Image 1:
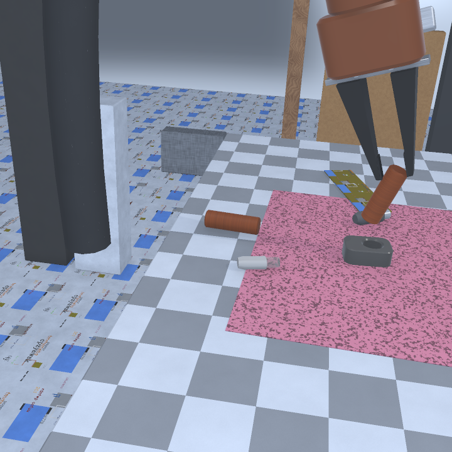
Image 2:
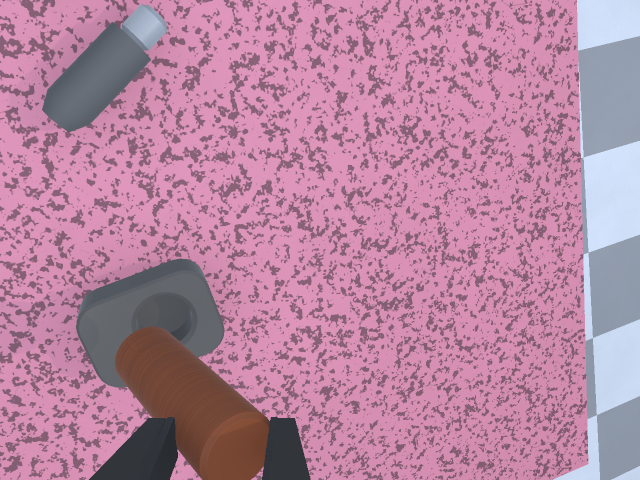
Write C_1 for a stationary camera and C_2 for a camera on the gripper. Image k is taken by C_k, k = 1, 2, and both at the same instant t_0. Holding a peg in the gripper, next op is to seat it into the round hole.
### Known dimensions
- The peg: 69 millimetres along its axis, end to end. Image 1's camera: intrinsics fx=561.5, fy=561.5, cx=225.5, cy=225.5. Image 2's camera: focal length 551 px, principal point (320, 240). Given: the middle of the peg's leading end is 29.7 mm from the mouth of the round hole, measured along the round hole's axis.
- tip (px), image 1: (369, 218)
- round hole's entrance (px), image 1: (372, 243)
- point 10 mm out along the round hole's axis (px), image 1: (374, 235)
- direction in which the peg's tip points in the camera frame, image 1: [-0.34, 0.78, 0.53]
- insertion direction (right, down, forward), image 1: [-0.05, 0.90, 0.43]
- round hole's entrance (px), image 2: (165, 322)
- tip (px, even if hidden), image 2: (145, 355)
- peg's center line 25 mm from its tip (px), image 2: (173, 384)
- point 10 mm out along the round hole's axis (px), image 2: (166, 332)
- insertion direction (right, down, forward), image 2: [-0.32, -0.24, 0.92]
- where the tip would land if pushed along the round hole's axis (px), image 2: (143, 324)
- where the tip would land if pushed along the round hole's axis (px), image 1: (365, 241)
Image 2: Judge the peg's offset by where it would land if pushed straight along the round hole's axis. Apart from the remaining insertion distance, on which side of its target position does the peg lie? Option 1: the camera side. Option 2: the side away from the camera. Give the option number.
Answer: 1
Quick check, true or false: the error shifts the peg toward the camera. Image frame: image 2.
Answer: True
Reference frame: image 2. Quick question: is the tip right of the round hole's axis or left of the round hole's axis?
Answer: left
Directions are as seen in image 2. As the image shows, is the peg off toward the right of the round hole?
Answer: No
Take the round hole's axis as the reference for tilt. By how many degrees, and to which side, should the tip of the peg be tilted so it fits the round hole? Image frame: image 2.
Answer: 19.0° to the right
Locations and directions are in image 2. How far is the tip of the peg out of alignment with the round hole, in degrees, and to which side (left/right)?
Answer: 19.0 degrees, left
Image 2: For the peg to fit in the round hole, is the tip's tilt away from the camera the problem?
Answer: No
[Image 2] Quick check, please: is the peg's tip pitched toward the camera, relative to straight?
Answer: Yes
